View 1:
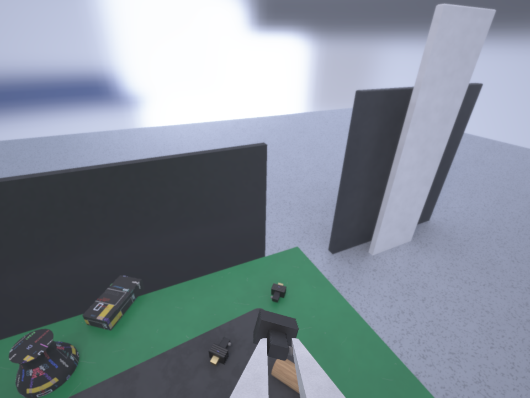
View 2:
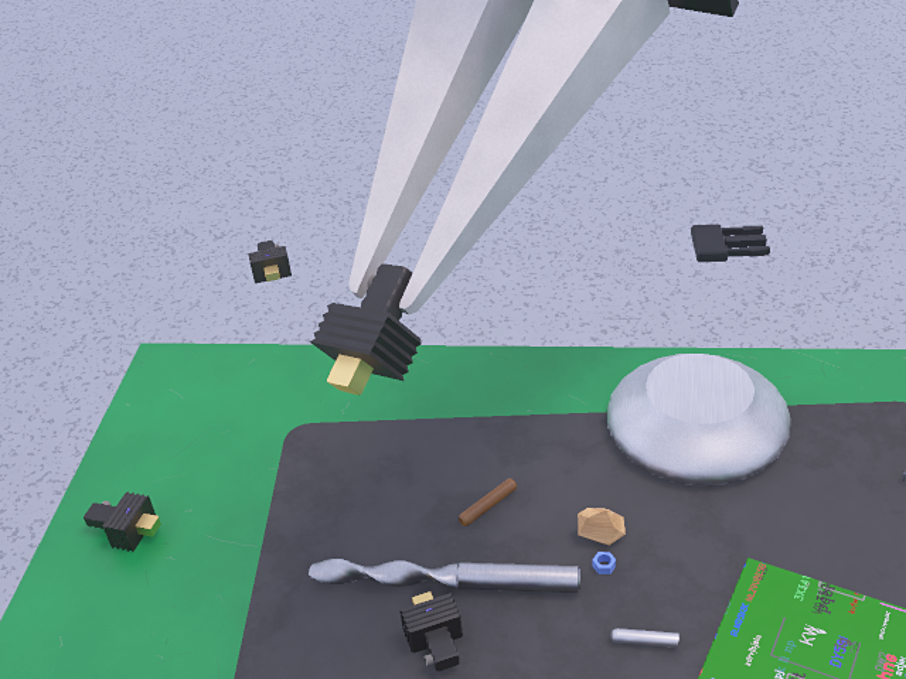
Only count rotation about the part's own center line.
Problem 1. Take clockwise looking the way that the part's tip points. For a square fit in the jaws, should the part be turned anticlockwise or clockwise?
anticlockwise

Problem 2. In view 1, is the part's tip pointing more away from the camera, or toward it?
away

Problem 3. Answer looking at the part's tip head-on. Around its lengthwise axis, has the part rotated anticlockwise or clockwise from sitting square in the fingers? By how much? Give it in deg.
anticlockwise, 16°

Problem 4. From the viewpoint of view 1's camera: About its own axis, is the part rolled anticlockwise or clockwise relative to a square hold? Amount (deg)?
clockwise, 16°
